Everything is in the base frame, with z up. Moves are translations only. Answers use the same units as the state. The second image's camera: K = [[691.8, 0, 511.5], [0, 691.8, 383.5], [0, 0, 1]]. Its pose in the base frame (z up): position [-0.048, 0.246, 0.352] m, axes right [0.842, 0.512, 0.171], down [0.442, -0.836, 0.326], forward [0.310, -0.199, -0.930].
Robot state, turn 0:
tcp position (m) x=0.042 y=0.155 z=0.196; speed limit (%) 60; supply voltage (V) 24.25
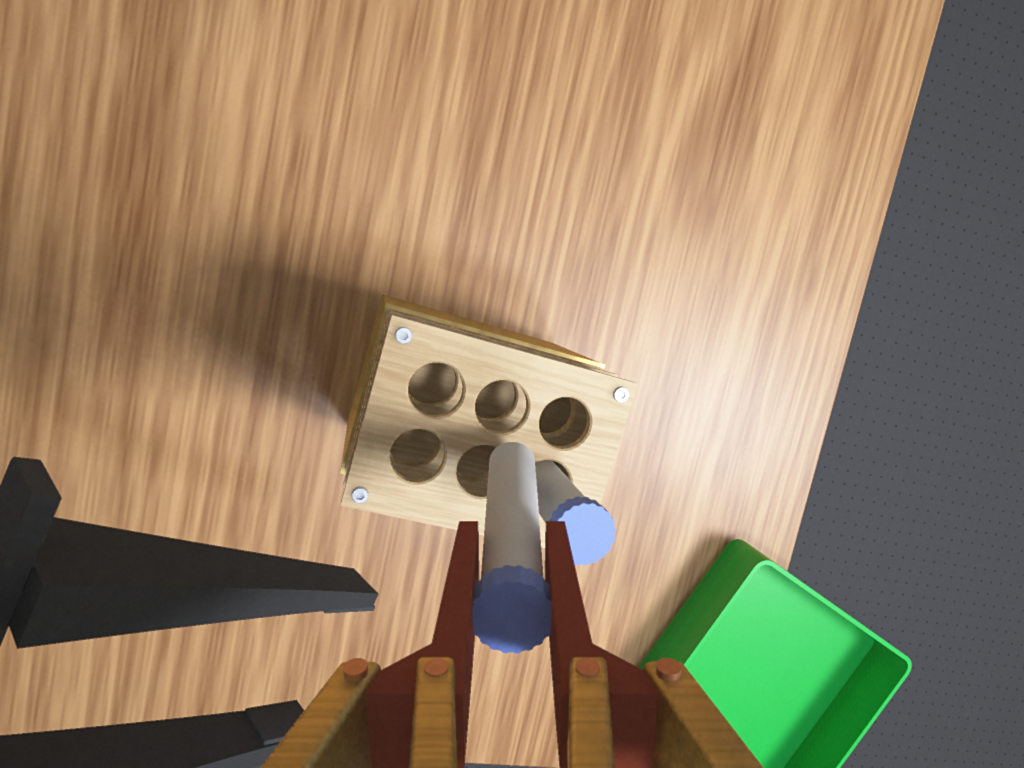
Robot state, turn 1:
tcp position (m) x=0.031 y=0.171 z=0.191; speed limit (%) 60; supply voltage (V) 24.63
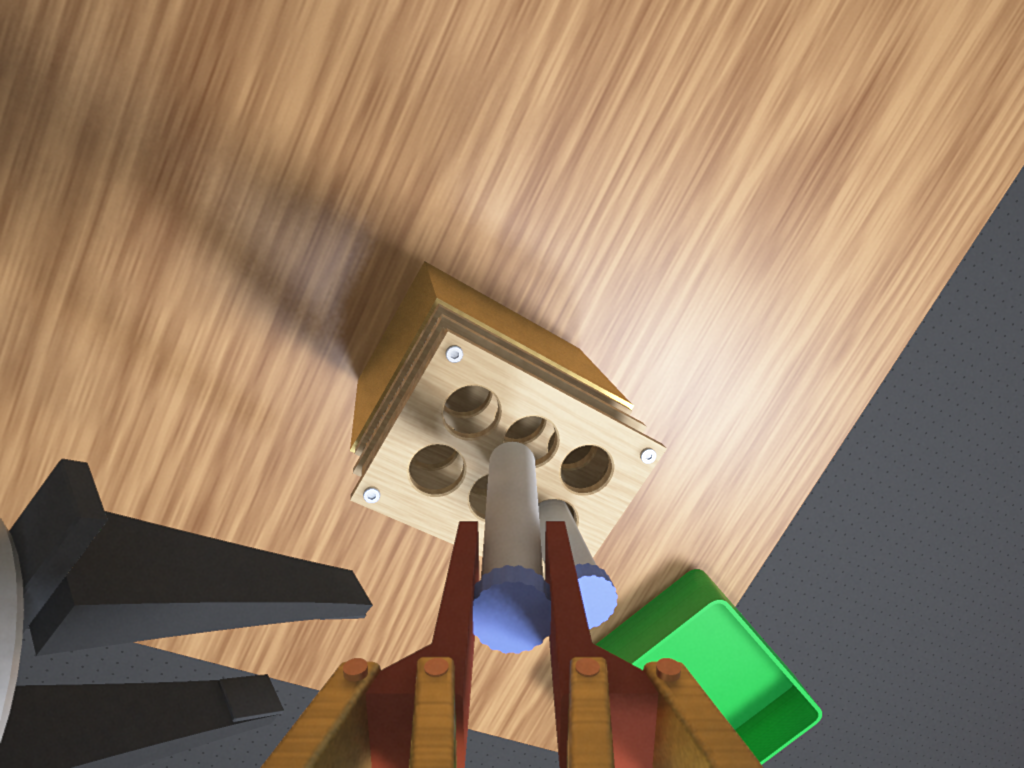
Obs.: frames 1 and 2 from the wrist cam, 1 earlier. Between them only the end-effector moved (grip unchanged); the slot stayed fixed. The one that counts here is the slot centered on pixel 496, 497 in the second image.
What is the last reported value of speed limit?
60%
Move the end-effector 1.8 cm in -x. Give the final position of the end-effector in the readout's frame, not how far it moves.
x=0.013 y=0.171 z=0.191
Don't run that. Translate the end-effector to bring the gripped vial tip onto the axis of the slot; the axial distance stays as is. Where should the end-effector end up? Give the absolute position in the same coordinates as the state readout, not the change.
x=0.035 y=0.155 z=0.191
